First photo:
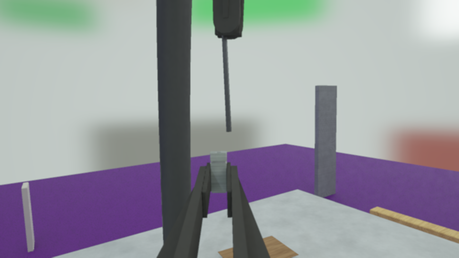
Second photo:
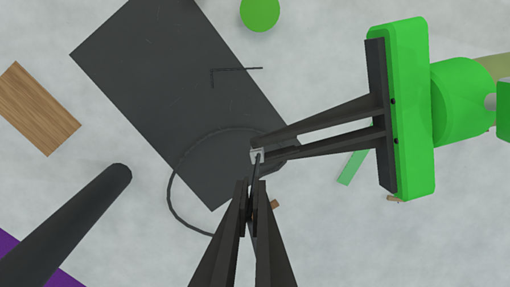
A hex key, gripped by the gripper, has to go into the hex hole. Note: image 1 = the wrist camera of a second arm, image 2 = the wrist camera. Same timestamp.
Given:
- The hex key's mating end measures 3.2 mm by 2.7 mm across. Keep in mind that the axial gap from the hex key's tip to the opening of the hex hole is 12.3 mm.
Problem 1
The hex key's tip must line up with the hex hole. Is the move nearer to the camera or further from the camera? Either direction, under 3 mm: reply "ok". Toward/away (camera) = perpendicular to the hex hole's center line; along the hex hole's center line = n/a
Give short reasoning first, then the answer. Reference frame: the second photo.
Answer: The second photo: leading end at (258, 154), hex hole at (256, 157)
The first photo: leading end at (228, 131), hex hole at (218, 152)
Let g be the gap along the axis, d the offset away from the second photo's camera, and s the offset to the right in the second photo
s ≈ 1.3 mm
In the second photo it looks -2.4 mm out along the axis: 0.35 g + 0.94 d - 0.01 s = -2.4
In the first photo it looks 11.8 mm out along the axis: 0.99 g + 0.04 d - 0.12 s = 11.8
Solving: g = 12.4 mm, d = -7.1 mm
Answer: further

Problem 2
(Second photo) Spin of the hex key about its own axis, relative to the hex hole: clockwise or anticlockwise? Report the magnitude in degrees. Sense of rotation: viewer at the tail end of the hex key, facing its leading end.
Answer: Hard to tell from this view: probably between 11° clockwise and 47° anticlockwise. A closer look or another angle would help.

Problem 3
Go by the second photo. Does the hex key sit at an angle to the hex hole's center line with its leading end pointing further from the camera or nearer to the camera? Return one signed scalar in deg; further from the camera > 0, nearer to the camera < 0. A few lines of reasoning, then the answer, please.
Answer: Leading end at (258, 154)
50 mm back along its center line: (253, 186)
If it were straight, that would be at (255, 183)
The difference has a component of 3.3 px further from the camera
At about 1.57 px/mm, that's 3.3 / 1.57 = 2.1 mm
Its tail end leans asin(2.1 / 50) = 2° that way, so its leading end points nearer to the camera
Answer: -2

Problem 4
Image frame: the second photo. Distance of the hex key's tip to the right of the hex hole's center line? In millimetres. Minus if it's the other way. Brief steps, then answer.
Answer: Leading end at (258, 154), hex hole at (256, 157)
Gap along the axis ≈ 12.3 mm
Pushed straight in, it lands at (259, 149)
Its miss has a component of 1.6 px to the right
Scale that way ≈ 1.29 px/mm
Offset = 1.6 / 1.29 = 1.2 mm
Answer: +1.2
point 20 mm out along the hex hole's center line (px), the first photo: (218, 119)
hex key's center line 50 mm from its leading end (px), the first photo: (224, 46)
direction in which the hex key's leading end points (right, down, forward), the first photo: [0.05, 1.00, 0.01]
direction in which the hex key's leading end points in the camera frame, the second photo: [0.07, -0.34, 0.94]
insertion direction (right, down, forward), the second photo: [0.05, -0.30, 0.95]
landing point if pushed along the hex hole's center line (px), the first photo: (229, 152)
